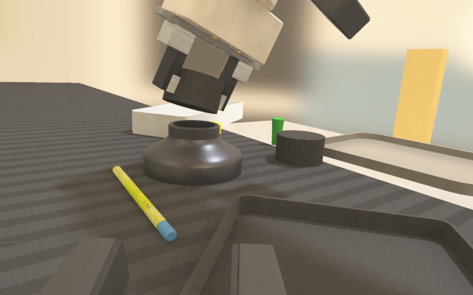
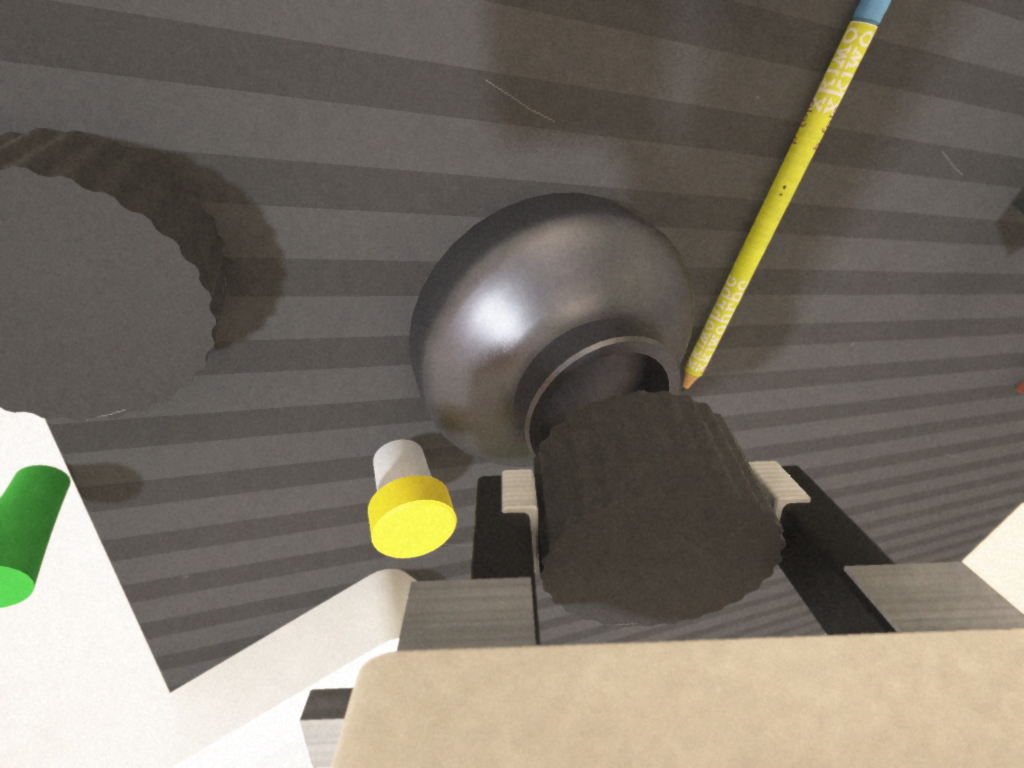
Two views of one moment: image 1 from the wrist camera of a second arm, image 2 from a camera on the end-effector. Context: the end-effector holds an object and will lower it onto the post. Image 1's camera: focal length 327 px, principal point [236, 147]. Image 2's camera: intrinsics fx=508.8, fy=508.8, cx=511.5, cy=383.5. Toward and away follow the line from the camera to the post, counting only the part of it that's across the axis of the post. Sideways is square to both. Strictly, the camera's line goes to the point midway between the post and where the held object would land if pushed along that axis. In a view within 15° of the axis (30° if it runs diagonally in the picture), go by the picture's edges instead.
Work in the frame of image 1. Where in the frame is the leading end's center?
[190, 106]
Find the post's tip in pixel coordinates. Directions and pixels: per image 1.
[194, 123]
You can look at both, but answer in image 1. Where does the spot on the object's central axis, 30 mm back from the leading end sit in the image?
[197, 77]
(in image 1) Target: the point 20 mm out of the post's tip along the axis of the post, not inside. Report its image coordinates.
[194, 103]
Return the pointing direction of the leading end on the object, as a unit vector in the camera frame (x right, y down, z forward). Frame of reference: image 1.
[-0.25, 0.97, 0.01]
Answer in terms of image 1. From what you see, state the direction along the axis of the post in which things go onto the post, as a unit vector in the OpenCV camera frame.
[-0.05, 0.97, 0.24]
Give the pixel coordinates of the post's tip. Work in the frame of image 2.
[606, 412]
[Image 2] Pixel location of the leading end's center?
[631, 467]
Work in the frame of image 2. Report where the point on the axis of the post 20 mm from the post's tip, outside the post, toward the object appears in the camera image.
[642, 459]
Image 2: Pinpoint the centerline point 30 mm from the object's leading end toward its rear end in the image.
[659, 564]
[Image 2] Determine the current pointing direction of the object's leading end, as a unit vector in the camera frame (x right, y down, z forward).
[-0.03, -0.62, 0.79]
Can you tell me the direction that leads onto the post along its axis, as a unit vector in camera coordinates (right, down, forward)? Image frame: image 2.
[-0.33, -0.57, 0.75]
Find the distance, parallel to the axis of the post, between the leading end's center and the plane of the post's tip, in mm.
16.2 mm
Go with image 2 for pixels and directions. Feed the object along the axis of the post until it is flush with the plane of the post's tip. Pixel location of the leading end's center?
[604, 430]
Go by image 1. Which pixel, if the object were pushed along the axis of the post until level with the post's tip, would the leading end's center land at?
[189, 122]
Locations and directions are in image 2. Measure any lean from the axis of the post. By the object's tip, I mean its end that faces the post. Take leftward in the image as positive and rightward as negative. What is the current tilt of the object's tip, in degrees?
-15.2°
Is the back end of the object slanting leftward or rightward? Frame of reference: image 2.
It slants leftward.
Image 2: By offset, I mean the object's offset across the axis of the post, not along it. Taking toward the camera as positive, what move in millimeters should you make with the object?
6.2 mm
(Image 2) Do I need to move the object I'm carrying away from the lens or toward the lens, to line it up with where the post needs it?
I need to move it toward the lens.
